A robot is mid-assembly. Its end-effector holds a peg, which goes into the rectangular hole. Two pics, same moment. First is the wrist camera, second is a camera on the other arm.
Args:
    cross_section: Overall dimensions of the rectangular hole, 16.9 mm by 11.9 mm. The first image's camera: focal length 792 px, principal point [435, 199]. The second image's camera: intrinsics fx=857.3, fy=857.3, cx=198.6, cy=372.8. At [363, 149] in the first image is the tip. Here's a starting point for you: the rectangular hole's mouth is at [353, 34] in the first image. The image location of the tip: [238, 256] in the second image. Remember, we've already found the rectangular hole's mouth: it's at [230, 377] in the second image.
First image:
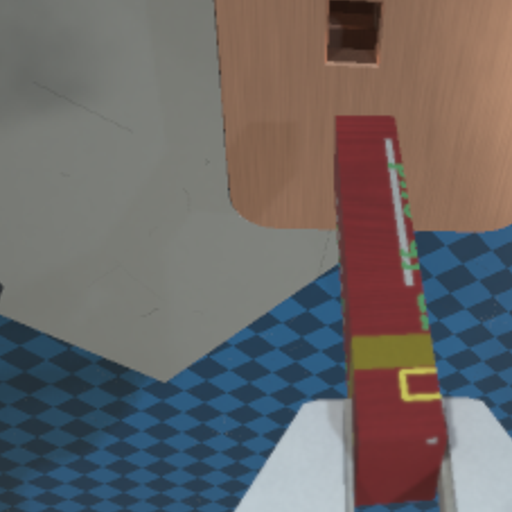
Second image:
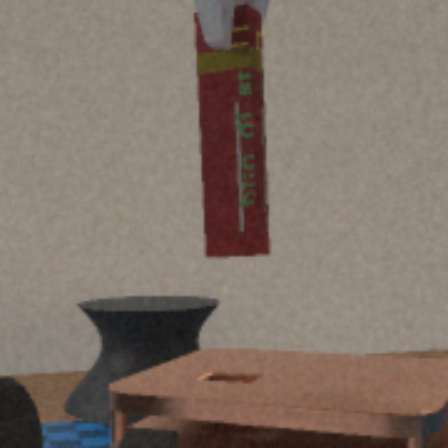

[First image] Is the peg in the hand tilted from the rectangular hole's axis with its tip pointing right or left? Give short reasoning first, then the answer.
Tip at [363, 149]
50 mm back along its center line: [385, 349]
If it were straight, that would be at [373, 359]
The difference has a component of 12.6 px right
At about 6.37 px/mm, that's 12.6 / 6.37 = 2.0 mm
Its back end leans asin(2.0 / 50) = 2° that way, so its tip points left
So: Left
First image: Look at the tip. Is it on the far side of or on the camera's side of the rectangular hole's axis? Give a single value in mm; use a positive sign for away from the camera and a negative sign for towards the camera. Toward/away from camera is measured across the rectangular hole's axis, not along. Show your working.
The first image: tip at [363, 149], rectangular hole at [353, 34]
The second image: tip at [238, 256], rectangular hole at [230, 377]
Let g be the gap along the axis, d the offset away from the first image's camera, and s the offset to the right in the first image
s ≈ 1.0 mm
In the first image it looks 22.7 mm out along the axis: 0.55 g + 0.83 d = 22.7
In the second image it looks 36.8 mm out along the axis: 0.98 g - 0.06 d + 0.18 s = 36.8
Solving: g = 37.5 mm, d = 2.5 mm
So: 2.5
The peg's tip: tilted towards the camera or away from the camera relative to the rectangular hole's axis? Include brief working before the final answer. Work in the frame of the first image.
Tip at [363, 149]
50 mm back along its center line: [385, 349]
If it were straight, that would be at [373, 359]
The difference has a component of 8.7 px towards the camera
At about 3.61 px/mm, that's 8.7 / 3.61 = 2.4 mm
Its back end leans asin(2.4 / 50) = 3° that way, so its tip points away from the camera
So: Away
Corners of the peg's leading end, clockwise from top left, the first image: [335, 115], [394, 116], [389, 180], [333, 180]
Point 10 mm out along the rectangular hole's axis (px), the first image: [354, 59]
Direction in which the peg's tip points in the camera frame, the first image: [-0.14, -0.67, 0.73]
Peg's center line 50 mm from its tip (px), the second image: [231, 86]
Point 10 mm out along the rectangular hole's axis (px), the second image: [230, 345]
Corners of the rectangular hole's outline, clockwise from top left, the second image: [198, 378], [213, 372], [262, 375], [249, 382]
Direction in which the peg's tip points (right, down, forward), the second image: [0.05, 0.99, 0.14]
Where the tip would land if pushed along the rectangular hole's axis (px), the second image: [239, 377]
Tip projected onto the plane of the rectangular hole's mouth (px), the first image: [358, 43]
